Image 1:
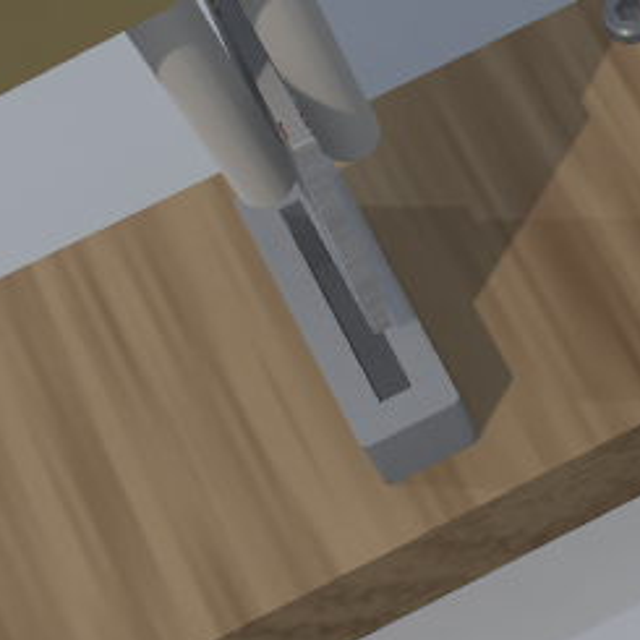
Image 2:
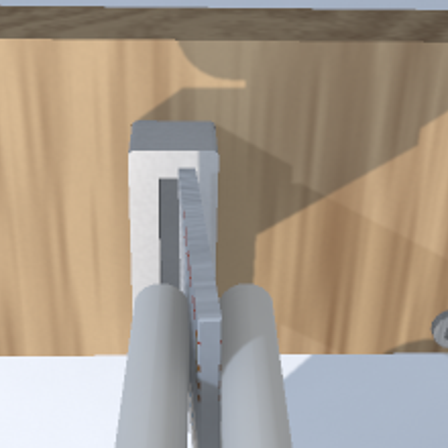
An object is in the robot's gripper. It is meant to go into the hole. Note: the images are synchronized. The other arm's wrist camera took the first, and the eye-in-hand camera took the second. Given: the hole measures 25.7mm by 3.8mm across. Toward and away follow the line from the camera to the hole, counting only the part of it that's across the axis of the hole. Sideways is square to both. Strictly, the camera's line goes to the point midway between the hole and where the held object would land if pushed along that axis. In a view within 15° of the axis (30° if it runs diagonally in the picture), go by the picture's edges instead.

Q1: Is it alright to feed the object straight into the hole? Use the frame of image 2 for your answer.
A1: Not yet. Tilt the object's rear end 3° left, pivoting on its leading end. Shift the object 1.9 mm left and 4.1 mm away from the camera. Then push it straight in.
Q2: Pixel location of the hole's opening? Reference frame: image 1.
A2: (344, 296)
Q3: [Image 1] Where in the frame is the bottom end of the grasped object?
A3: (333, 240)
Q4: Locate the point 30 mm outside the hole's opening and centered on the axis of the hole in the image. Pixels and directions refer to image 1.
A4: (249, 128)
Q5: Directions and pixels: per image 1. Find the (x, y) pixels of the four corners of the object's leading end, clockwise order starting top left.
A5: (275, 155), (293, 147), (393, 326), (375, 335)
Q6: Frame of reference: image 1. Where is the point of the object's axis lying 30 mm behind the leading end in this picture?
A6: (250, 50)
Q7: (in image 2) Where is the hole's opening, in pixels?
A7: (173, 264)
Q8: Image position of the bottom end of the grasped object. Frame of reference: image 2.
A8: (187, 252)
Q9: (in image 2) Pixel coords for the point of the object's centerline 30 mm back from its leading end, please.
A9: (207, 410)
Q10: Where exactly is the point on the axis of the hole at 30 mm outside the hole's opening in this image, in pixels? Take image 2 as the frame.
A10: (173, 417)
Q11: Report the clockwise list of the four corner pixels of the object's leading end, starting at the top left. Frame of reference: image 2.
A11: (178, 167), (195, 166), (196, 327), (180, 328)
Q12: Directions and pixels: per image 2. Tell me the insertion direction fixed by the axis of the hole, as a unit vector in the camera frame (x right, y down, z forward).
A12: [-0.03, -0.48, 0.88]
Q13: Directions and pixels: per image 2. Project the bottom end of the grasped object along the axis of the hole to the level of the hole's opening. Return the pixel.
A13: (187, 237)
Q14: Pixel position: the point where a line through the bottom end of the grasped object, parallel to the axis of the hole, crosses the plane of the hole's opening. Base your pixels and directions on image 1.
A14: (343, 258)
